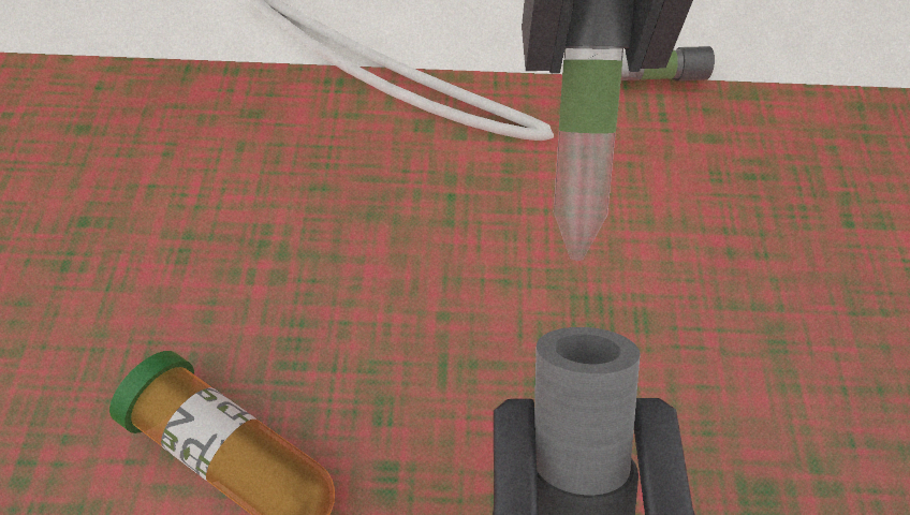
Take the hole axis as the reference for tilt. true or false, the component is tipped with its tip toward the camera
true
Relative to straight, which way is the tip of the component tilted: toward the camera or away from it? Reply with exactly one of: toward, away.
toward
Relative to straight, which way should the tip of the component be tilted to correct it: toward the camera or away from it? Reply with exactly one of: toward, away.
away
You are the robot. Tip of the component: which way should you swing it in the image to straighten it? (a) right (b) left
a
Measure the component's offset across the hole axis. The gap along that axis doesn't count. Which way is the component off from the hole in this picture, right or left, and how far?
Left, 3 mm
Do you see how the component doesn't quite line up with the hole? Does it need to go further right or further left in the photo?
It needs to go further right.
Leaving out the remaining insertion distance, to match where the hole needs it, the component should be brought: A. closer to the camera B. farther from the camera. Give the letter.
A
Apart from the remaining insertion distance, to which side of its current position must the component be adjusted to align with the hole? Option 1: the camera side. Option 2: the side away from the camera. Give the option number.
1
